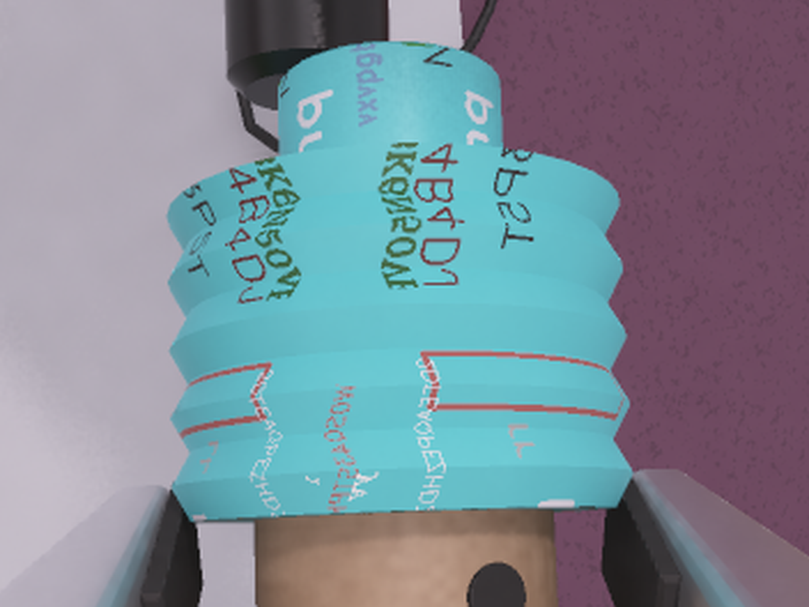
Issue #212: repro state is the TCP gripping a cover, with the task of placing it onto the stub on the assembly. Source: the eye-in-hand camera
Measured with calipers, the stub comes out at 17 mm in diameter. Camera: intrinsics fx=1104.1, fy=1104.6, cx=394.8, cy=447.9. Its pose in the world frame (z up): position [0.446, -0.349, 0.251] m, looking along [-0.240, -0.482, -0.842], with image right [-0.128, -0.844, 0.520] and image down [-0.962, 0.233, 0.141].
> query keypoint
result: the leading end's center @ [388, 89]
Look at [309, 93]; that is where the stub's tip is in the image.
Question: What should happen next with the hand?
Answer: Swing the cover's tail end 5° away from the camera, pivoting on its leading end. Shift the cover 8 mm left and 4 mm away from the camera. Then push it straight on.

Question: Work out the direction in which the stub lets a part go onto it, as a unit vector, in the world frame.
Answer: [0.97, -0.20, -0.15]

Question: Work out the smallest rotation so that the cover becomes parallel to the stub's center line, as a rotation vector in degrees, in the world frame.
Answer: [-1, -4, 2]

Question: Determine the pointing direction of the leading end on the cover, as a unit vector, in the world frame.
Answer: [0.94, -0.24, -0.23]

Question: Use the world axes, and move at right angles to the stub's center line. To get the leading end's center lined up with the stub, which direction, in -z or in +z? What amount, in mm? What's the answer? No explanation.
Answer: -z, 8 mm

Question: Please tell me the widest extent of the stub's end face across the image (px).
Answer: 130 px

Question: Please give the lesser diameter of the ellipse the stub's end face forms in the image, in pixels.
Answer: 41 px

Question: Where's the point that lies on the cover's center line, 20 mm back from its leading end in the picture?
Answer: [395, 286]

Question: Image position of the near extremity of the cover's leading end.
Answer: [391, 39]

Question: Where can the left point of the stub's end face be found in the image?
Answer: [244, 95]

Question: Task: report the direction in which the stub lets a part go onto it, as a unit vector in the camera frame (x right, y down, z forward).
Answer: [-0.03, -1.00, -0.01]

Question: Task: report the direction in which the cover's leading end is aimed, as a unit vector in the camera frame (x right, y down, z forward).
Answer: [-0.03, -1.00, 0.08]

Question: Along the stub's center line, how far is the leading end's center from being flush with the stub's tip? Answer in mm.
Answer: 1 mm

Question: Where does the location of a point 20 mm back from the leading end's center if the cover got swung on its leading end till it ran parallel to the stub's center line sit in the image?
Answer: [394, 289]

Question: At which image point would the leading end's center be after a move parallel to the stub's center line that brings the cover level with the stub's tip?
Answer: [388, 78]
